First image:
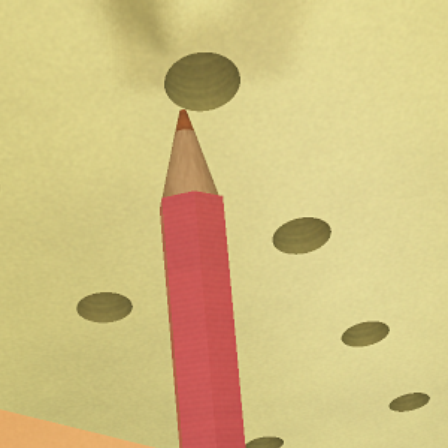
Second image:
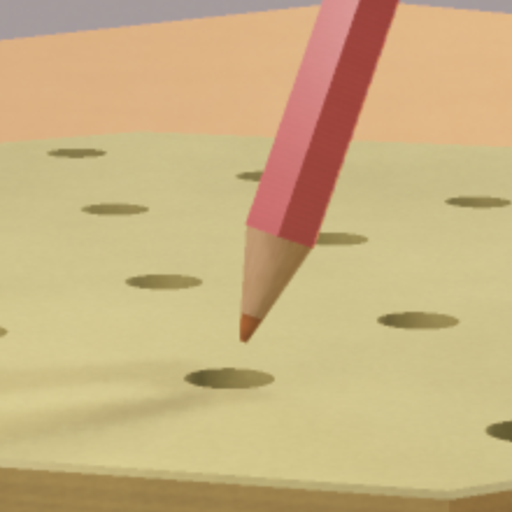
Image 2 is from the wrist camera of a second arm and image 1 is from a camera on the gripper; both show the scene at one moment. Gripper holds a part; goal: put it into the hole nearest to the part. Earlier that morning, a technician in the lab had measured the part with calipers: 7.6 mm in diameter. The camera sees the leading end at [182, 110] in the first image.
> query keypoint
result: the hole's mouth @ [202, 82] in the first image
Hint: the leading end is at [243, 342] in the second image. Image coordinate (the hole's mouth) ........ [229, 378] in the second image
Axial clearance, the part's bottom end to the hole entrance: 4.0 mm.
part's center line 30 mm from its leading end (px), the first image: [206, 379]
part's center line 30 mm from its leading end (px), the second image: [348, 38]
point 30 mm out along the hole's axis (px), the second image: [231, 62]
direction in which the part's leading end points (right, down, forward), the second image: [-0.33, 0.94, -0.01]
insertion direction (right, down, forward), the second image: [0.00, 0.99, 0.15]
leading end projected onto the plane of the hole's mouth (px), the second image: [242, 384]
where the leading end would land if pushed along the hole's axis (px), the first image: [179, 84]

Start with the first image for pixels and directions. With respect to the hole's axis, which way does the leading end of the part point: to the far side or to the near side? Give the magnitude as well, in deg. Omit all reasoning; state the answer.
near side, 20.8 degrees

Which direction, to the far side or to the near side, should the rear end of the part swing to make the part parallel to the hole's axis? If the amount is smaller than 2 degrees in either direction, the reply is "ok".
near side

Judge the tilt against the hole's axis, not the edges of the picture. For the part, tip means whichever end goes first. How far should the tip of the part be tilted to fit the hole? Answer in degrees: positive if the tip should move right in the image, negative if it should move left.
-2.7°

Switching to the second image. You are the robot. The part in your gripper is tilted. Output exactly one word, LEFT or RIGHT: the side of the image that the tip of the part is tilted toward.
LEFT

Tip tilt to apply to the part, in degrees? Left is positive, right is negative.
-18.8°

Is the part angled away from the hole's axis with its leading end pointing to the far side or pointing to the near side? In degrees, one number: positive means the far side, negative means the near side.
-9.5

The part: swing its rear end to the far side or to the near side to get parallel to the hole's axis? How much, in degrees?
near side, 9.5 degrees

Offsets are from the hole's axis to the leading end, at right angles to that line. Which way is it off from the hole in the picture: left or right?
Right

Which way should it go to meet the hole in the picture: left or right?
Left
